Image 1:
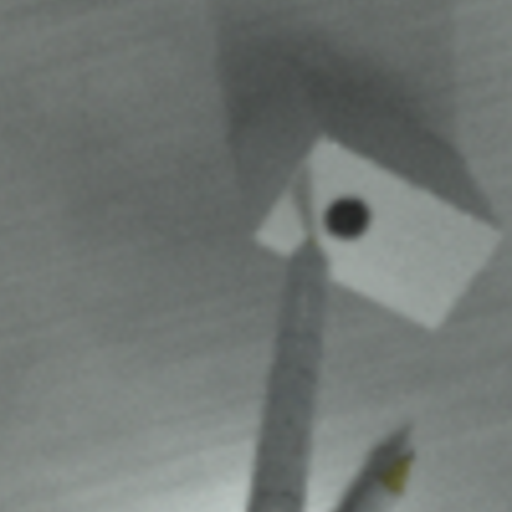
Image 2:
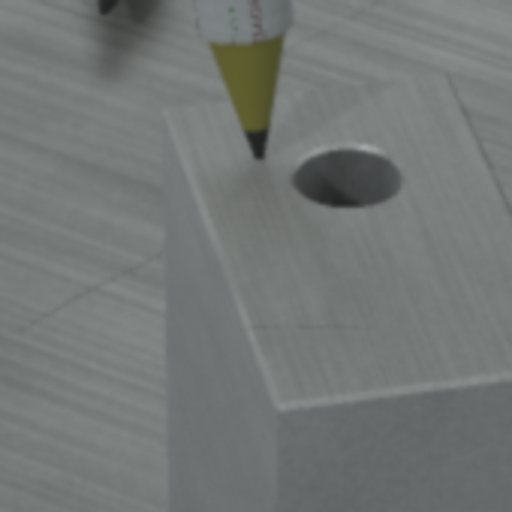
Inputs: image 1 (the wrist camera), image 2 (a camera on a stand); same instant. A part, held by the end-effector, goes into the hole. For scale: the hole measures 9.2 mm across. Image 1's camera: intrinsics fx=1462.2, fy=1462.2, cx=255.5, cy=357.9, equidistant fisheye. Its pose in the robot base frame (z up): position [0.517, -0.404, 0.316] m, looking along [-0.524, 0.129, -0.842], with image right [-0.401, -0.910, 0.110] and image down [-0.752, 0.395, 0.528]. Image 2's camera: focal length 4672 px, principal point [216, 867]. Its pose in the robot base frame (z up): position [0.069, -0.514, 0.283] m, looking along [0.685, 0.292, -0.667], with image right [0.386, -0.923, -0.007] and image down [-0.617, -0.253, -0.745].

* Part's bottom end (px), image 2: [259, 158]

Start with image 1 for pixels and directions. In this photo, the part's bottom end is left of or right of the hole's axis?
Left
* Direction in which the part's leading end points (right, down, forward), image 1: [0.09, -0.48, 0.87]
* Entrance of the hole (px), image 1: [347, 218]
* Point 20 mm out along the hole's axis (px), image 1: [365, 267]
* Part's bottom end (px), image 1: [312, 237]
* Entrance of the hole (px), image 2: [348, 175]

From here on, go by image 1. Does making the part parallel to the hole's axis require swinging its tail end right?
Yes

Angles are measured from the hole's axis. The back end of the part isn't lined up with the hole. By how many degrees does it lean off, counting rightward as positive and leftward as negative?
-10°

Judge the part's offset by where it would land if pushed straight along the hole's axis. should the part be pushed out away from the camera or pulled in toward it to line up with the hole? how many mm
pulled in toward the camera, 1.4 mm

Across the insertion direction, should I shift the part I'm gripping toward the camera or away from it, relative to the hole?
I should shift it toward the camera.

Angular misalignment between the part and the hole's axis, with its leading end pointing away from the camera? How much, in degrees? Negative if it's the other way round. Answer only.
7

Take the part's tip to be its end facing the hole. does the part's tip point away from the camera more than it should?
yes
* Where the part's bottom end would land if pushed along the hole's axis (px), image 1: [312, 237]
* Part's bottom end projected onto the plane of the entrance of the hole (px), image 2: [259, 160]
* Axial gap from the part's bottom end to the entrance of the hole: 0.2 mm
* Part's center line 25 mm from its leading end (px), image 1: [304, 294]
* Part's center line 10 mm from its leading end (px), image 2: [247, 47]

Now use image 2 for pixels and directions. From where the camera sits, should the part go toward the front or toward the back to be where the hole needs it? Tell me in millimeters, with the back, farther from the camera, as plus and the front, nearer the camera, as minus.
-2.3 mm

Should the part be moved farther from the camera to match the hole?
No
